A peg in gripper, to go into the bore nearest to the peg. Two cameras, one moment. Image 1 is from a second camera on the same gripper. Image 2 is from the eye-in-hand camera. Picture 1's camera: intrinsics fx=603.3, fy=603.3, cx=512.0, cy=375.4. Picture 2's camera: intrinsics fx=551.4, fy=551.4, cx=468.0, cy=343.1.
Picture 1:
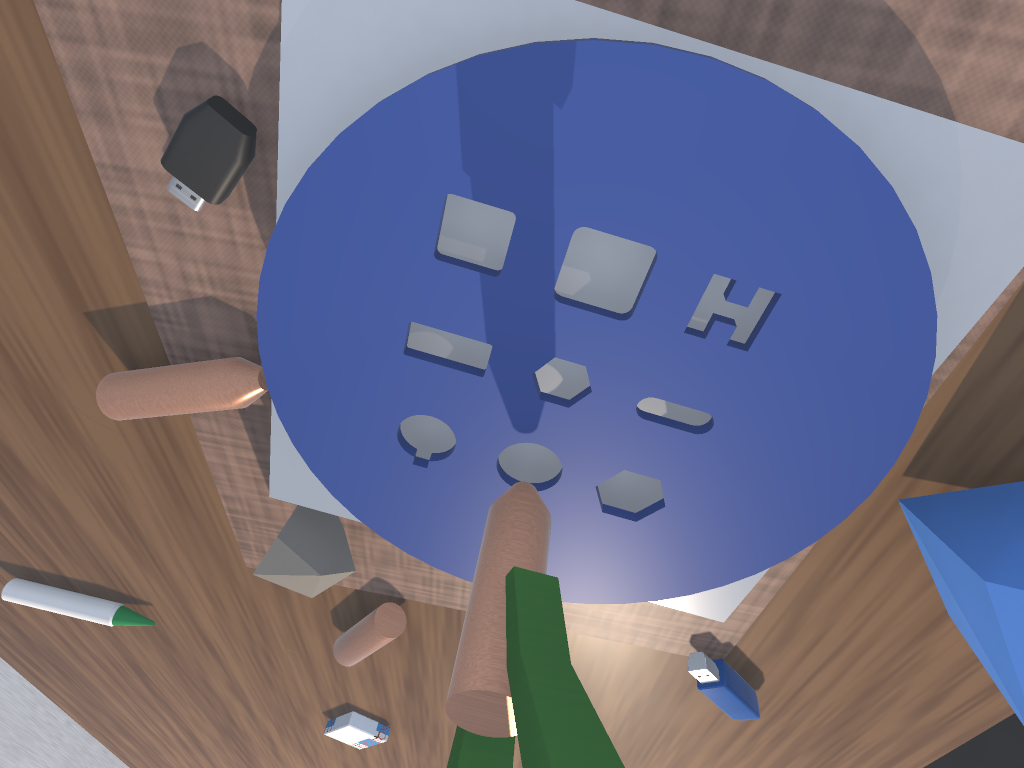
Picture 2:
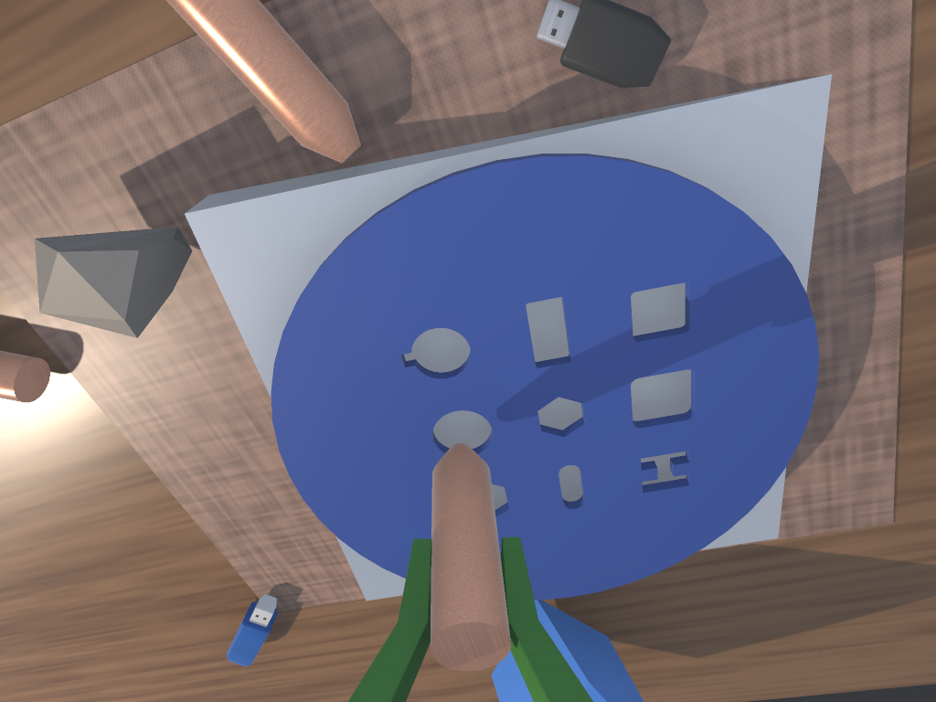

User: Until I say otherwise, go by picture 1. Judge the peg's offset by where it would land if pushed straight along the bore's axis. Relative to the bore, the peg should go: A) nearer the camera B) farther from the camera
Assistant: A
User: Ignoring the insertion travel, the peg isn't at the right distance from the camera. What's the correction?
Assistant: Bring it closer to the camera.
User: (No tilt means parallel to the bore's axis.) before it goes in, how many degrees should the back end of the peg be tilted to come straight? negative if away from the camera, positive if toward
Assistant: -1.6°
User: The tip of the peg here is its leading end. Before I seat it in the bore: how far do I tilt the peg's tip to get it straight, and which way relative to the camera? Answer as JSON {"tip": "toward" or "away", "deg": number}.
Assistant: {"tip": "toward", "deg": 1.6}
